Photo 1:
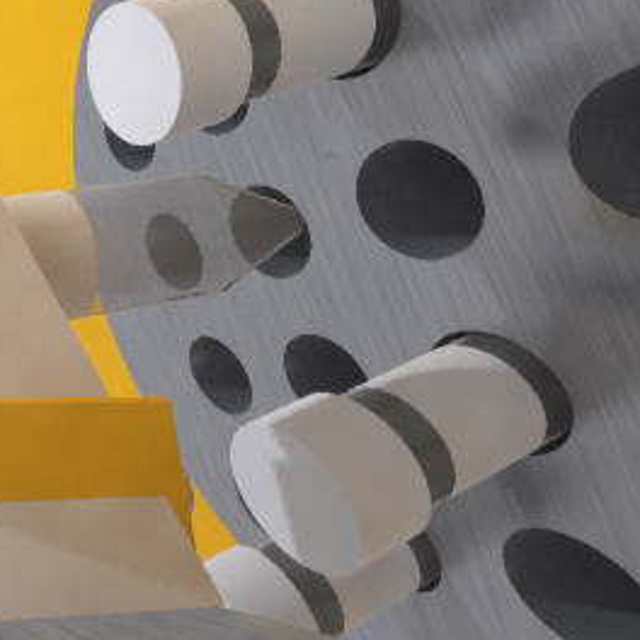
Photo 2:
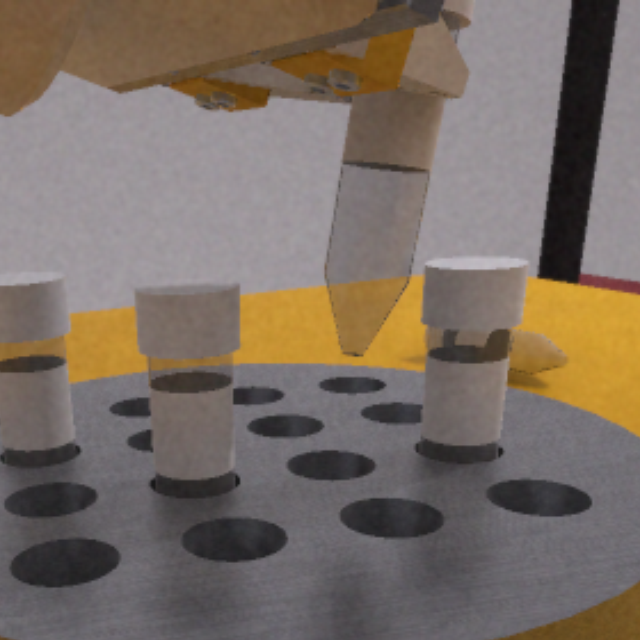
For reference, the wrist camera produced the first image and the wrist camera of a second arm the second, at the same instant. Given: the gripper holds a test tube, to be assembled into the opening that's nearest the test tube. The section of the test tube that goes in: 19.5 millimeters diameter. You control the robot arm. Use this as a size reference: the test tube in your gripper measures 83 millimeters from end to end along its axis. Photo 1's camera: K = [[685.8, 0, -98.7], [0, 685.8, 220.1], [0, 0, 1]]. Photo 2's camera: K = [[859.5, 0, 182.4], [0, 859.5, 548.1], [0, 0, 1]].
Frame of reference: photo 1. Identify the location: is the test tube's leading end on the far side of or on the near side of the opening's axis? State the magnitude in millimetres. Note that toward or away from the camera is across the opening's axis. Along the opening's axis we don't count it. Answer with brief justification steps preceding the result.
Photo 1: leading end at [291, 221], opening at [414, 200]
Photo 2: leading end at [352, 354], opening at [330, 464]
Let g be the gap along the axis, d the offset away from photo 1's camera, and s the offset downward in photo 1
s ≈ -4.0 mm
In photo 1 it looks 16.1 mm out along the axis: 0.63 g + 0.78 d + 0.02 s = 16.1
In photo 2 it looks 26.2 mm out along the axis: 0.94 g + 0.3 d - 0.16 s = 26.2
Solving: g = 27.7 mm, d = -1.6 mm
=> Near side, 1.6 mm

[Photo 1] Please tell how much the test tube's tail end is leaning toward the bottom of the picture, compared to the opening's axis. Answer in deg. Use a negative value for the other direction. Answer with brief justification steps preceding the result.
Leading end at [291, 221]
30 mm back along its center line: [130, 245]
If it were straight, that would be at [142, 276]
The difference has a component of 33.7 px toward the top of the picture
At about 6.58 px/mm, that's 33.7 / 6.58 = 5.1 mm
Its tail end leans asin(5.1 / 30) = 10° that way, so its leading end points toward the bottom of the picture
=> -10
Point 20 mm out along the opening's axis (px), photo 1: [330, 232]
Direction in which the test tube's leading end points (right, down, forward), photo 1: [0.97, -0.12, 0.22]
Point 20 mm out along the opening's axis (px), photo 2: [332, 386]
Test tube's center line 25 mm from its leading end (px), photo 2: [372, 243]
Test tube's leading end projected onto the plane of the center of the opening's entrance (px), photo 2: [348, 464]
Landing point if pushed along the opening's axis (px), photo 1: [411, 176]
